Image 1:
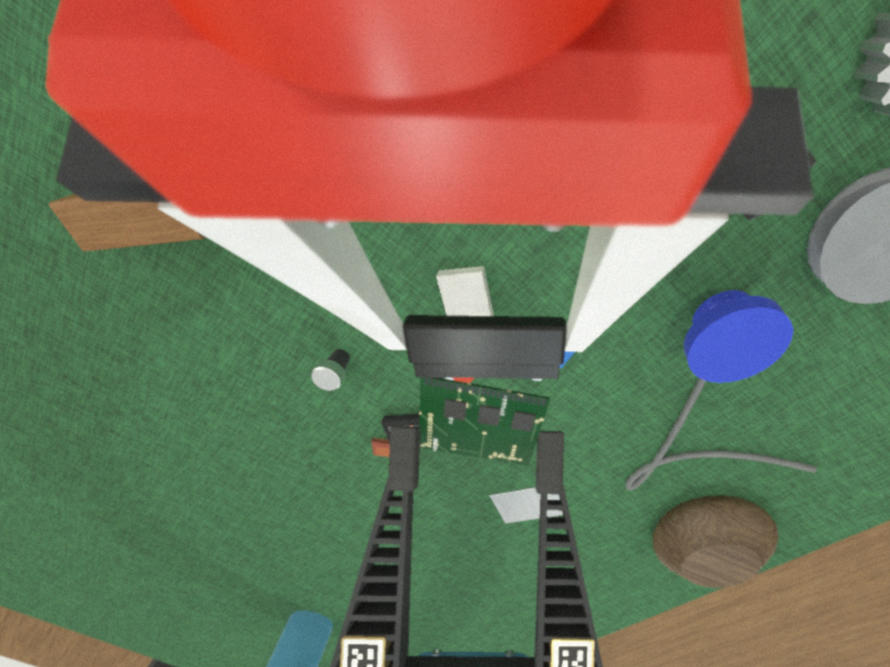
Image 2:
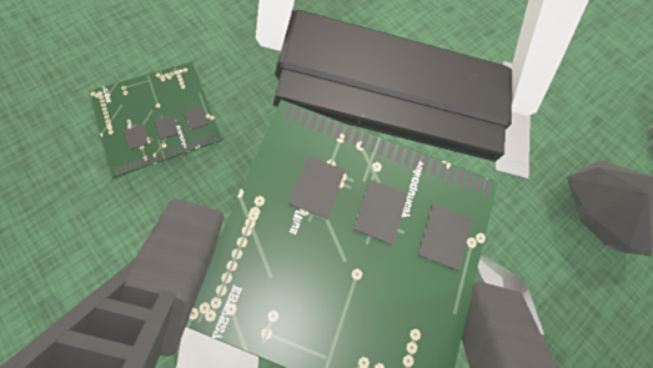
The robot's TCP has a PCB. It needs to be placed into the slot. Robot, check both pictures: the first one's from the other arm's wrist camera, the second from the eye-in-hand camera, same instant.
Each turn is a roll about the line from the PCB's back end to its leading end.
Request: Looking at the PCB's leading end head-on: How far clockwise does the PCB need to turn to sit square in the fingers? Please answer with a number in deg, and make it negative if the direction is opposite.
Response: -5

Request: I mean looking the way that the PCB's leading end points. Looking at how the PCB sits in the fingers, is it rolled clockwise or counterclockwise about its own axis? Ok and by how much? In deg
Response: Counterclockwise, 5°
